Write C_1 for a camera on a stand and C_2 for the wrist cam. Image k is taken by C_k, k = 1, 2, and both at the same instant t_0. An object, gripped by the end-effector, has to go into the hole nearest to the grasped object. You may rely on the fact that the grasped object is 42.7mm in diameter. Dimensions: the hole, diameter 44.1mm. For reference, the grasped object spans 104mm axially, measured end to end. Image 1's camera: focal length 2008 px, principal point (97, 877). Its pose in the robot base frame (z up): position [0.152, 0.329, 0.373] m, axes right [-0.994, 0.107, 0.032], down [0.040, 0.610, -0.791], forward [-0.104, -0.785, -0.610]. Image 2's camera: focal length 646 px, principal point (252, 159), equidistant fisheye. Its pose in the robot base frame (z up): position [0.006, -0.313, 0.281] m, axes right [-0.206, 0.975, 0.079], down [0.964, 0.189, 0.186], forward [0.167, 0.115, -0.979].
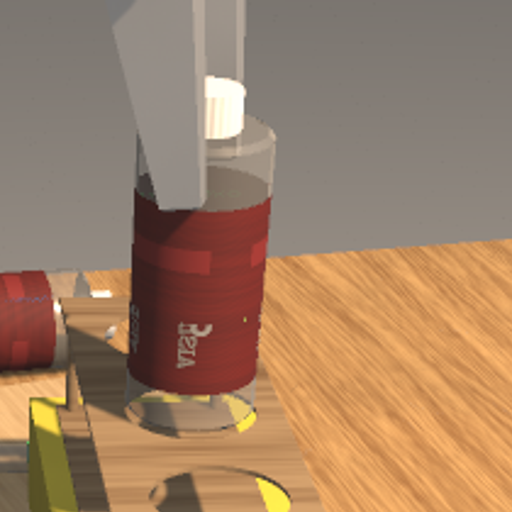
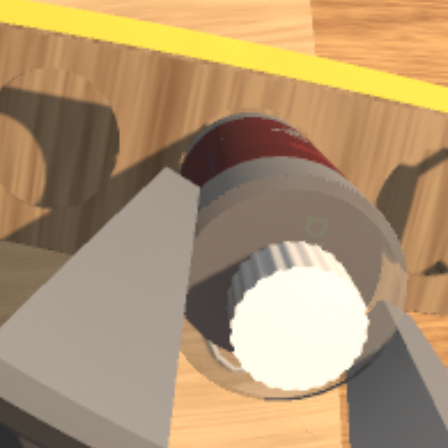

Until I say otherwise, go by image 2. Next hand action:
It's lined up and straight, so slide it straight in.
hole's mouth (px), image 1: (190, 410)
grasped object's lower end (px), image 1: (189, 407)
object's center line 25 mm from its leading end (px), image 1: (193, 335)
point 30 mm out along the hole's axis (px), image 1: (196, 324)
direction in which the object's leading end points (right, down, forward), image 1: [-0.03, 0.79, 0.61]
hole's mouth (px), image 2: (250, 178)
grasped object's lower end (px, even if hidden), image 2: (249, 181)
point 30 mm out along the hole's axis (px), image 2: (258, 203)
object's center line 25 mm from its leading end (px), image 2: (256, 201)
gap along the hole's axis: 0.001 m
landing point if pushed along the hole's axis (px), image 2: (249, 180)
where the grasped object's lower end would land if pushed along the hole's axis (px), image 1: (189, 410)
